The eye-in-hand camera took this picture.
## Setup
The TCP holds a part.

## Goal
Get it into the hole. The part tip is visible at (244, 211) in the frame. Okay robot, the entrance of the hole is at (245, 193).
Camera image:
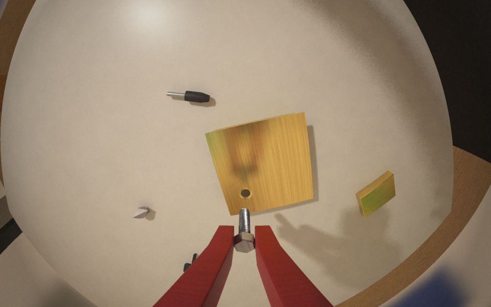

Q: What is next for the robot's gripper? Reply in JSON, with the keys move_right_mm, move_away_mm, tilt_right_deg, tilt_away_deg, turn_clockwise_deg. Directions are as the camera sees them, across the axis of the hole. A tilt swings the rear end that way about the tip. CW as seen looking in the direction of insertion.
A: {"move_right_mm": 1.0, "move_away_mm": 0.5, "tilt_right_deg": 0, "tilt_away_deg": -3, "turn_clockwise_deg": 0}
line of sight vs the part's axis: 40°
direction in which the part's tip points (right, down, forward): [-0.01, -0.37, 0.93]
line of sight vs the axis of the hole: 32°
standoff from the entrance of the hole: 26.8 mm
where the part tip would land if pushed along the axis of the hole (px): (244, 193)
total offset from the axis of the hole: 1.1 mm
